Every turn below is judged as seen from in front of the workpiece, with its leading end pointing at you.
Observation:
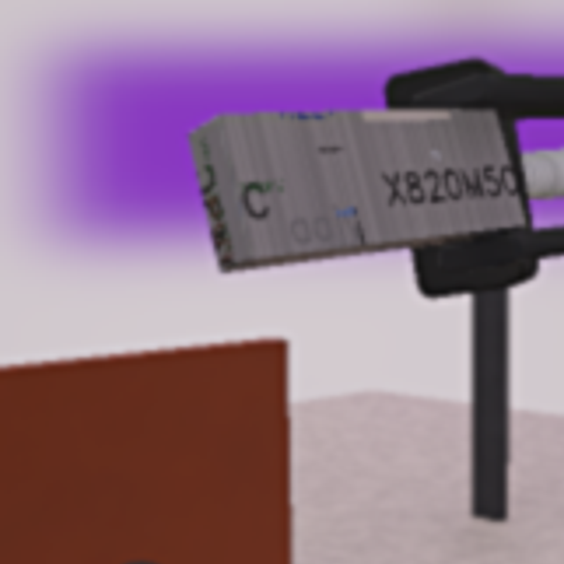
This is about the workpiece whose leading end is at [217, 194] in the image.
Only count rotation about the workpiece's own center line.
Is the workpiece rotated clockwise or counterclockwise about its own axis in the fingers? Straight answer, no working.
Counterclockwise
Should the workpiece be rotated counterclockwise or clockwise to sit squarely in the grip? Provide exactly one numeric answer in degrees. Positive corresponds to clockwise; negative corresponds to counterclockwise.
7
